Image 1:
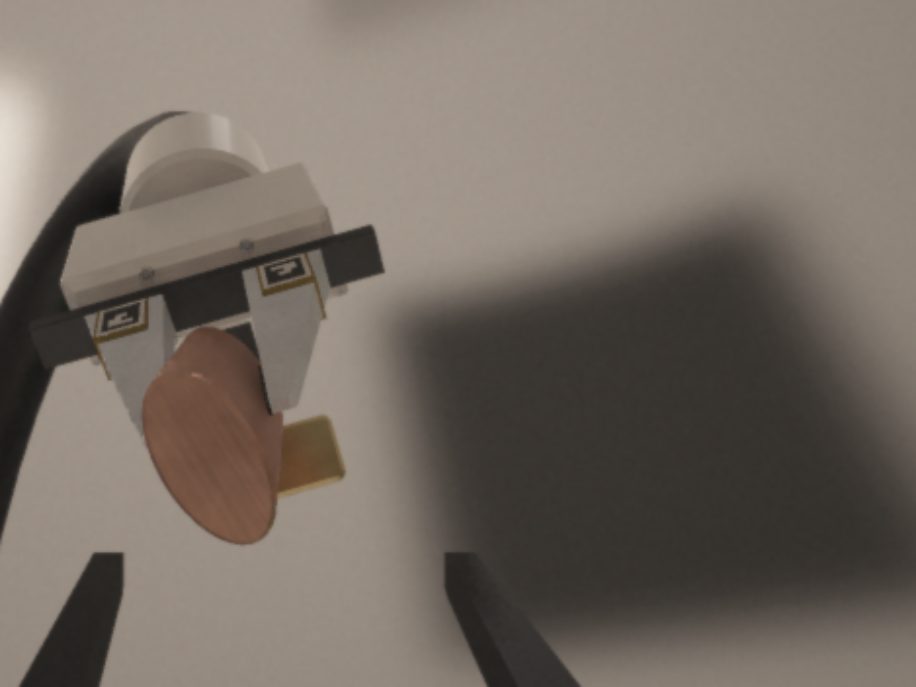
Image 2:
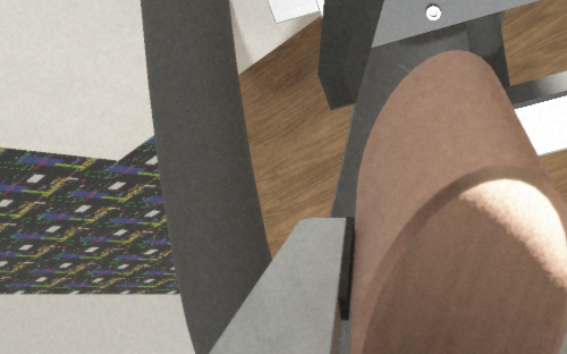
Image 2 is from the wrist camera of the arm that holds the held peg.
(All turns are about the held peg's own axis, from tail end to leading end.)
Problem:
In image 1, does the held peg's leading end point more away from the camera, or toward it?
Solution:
toward
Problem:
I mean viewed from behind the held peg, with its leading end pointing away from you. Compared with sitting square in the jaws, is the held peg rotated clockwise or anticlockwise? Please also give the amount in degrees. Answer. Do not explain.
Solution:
clockwise, 17 degrees
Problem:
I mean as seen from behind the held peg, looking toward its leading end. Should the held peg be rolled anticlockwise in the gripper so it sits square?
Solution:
yes
